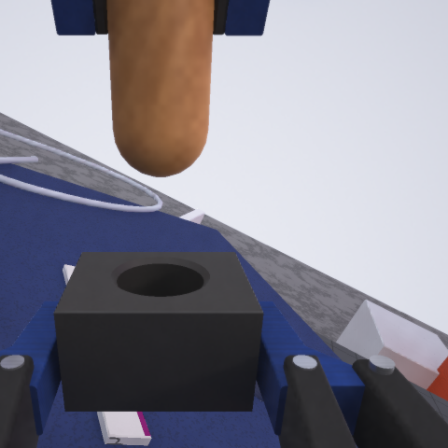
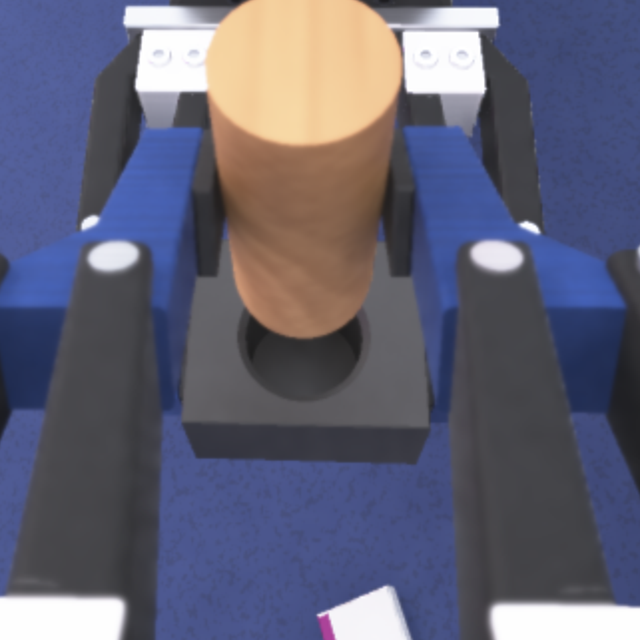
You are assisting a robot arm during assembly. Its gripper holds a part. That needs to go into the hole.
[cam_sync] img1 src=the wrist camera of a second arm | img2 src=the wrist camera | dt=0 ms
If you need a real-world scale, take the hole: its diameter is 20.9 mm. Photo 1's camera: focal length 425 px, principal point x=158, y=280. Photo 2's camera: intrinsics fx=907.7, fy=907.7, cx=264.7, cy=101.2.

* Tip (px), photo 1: x=160, y=175
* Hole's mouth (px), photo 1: x=160, y=274
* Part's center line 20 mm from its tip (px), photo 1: x=160, y=74
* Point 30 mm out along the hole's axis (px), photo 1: x=160, y=143
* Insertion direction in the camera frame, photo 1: [0.00, 0.91, 0.41]
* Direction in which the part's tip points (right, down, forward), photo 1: [0.00, 0.91, 0.42]
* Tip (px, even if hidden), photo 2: x=303, y=294
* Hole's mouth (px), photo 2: x=303, y=334
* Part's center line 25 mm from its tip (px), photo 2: x=302, y=218
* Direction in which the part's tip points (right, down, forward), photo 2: [0.03, 0.58, 0.82]
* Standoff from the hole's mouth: 23.0 mm
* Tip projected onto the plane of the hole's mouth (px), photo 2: x=303, y=345
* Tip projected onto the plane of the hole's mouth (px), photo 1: x=160, y=271
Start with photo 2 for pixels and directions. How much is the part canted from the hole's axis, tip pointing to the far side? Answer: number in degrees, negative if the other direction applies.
-1
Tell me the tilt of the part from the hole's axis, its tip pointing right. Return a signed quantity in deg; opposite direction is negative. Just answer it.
0
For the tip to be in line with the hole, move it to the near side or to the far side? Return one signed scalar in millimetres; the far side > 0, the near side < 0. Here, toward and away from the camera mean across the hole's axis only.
1.9
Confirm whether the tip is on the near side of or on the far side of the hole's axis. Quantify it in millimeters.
Near side, 1.9 mm
